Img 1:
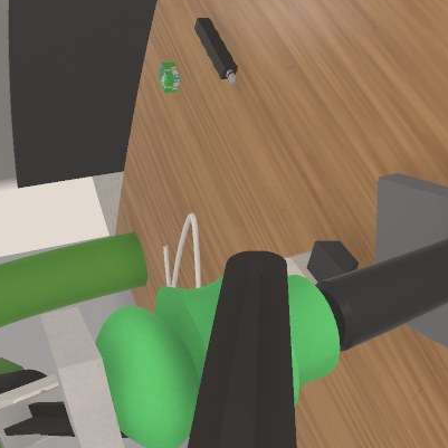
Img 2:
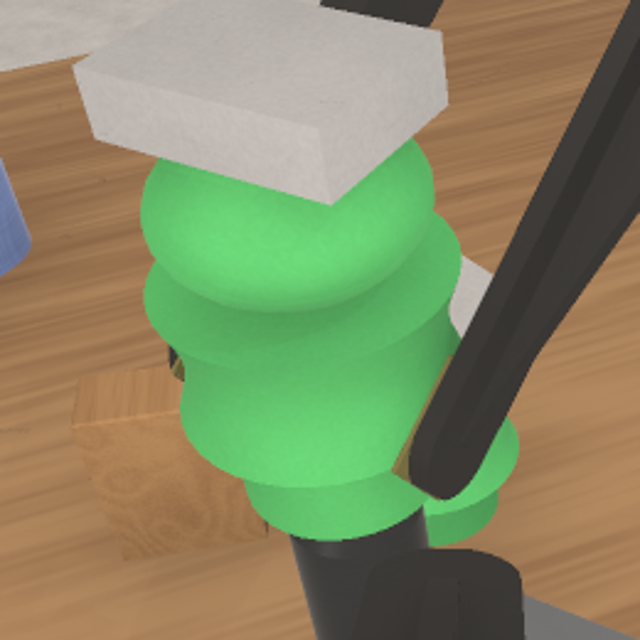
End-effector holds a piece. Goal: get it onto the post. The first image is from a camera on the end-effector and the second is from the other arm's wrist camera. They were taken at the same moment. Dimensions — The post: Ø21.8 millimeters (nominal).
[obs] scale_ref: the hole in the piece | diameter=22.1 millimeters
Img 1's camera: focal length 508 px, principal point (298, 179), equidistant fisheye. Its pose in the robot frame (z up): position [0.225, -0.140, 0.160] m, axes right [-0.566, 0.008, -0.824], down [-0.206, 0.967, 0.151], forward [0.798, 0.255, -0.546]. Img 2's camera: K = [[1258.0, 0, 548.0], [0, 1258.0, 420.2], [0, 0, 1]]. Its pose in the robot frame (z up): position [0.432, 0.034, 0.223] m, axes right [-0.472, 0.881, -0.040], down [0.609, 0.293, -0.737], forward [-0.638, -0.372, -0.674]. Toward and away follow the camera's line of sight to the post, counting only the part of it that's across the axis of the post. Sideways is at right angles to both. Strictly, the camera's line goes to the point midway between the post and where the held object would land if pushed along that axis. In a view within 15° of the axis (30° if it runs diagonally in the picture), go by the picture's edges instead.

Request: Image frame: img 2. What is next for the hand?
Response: It's lined up and straight, so push it straight on.
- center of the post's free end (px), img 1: (326, 318)
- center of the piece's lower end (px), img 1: (307, 325)
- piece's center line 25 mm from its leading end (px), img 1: (229, 352)
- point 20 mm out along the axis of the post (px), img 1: (267, 339)
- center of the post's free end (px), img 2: (352, 498)
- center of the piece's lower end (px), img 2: (345, 468)
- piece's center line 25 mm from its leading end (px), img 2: (319, 342)
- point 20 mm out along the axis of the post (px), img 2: (332, 403)
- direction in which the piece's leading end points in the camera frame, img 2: [0.04, 0.74, 0.67]
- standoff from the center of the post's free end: 6.8 mm
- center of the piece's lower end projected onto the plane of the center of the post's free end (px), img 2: (352, 498)
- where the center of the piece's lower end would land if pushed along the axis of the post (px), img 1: (326, 318)
